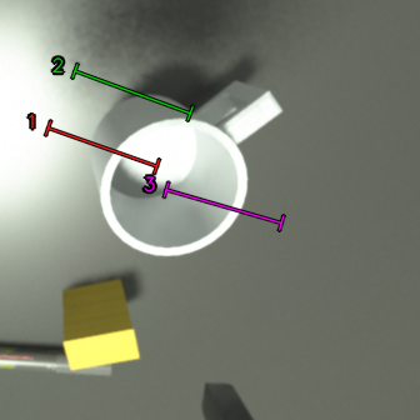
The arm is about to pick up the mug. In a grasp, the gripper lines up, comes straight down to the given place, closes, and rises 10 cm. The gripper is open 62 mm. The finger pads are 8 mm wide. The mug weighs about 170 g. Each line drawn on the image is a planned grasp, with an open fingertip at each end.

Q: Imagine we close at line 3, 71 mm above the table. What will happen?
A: It's held firmly, and lifts cleanly.
